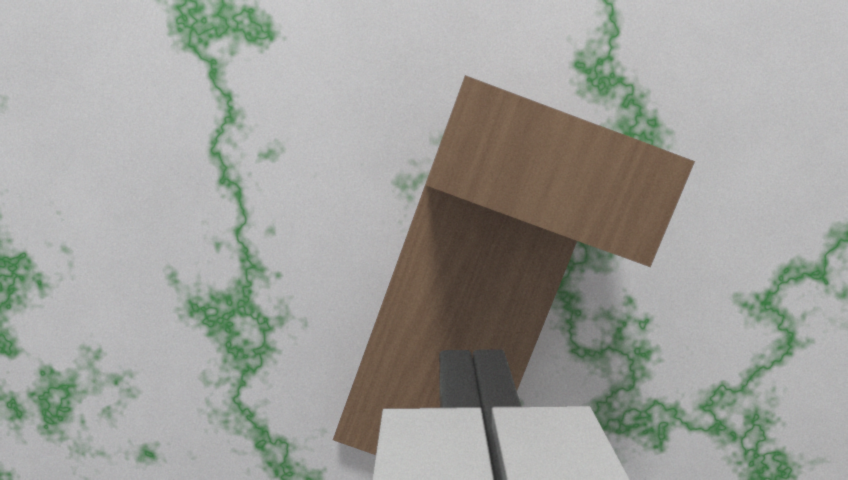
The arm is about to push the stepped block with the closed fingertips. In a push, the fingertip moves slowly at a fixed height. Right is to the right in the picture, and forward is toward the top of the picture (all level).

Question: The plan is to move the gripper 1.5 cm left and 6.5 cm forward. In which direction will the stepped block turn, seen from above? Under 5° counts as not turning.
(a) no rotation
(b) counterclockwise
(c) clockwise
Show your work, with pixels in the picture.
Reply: The push goes from (471, 383) to (409, 122).
In the picture, it goes mostly up.
The center of mass is at (496, 243). Projected to the push's height, it's at (515, 262).
The push's line passes left of the center of mass.
Pushing up, left of the center of mass, turns it clockwise.
Answer: c

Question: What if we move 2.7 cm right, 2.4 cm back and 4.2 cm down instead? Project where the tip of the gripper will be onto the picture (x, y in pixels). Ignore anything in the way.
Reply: (539, 403)

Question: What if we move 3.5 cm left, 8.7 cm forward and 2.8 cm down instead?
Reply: (343, 51)

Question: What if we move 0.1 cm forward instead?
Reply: (471, 378)

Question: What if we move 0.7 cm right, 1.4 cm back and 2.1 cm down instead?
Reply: (488, 402)
